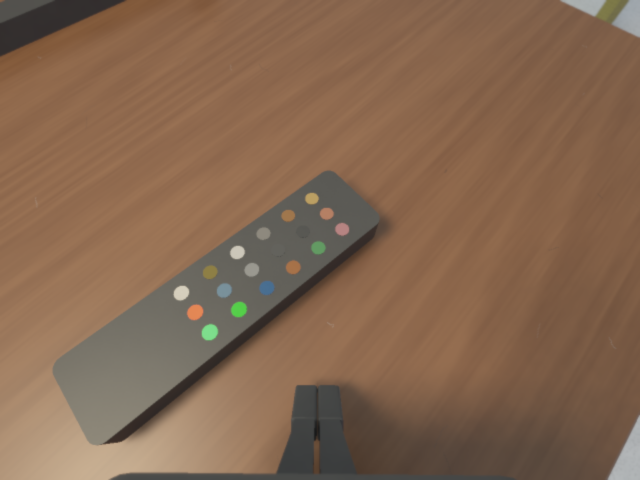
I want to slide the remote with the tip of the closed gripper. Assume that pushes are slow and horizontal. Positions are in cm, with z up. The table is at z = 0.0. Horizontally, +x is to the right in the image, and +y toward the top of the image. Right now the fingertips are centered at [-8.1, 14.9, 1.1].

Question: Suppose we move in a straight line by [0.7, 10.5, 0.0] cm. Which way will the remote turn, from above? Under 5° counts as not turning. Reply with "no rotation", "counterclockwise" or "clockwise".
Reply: counterclockwise
